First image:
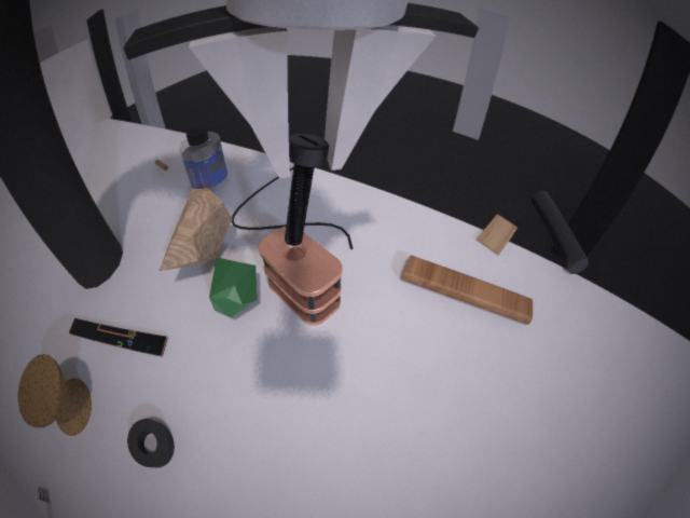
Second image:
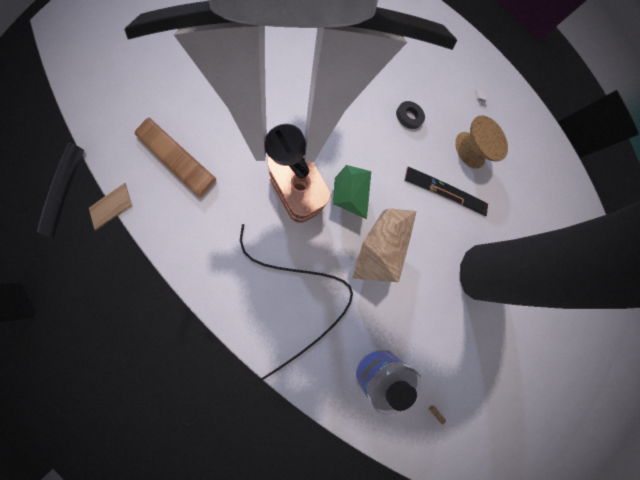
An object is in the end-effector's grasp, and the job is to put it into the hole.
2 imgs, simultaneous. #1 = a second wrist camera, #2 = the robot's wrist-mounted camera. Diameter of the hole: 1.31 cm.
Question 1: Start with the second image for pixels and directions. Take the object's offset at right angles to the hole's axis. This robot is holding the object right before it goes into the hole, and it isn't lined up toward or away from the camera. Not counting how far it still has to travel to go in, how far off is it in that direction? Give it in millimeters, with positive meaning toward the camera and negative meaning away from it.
-4 mm

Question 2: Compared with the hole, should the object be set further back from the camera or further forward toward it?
Further forward

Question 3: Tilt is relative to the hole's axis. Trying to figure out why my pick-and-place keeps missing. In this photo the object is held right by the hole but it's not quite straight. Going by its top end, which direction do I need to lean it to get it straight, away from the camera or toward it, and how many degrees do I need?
Away from the camera, 7.6°

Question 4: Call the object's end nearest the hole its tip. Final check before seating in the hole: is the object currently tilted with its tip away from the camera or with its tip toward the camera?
It is tilted with its tip 7.6° away from the camera.

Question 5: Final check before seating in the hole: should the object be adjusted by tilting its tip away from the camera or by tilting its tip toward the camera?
It should be adjusted by tilting its tip 7.6° toward the camera.

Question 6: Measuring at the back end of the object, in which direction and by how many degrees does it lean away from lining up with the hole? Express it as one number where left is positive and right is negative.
+11.3°

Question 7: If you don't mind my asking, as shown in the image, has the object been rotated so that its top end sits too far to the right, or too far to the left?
Its top end sits 11.3° too far to the left.
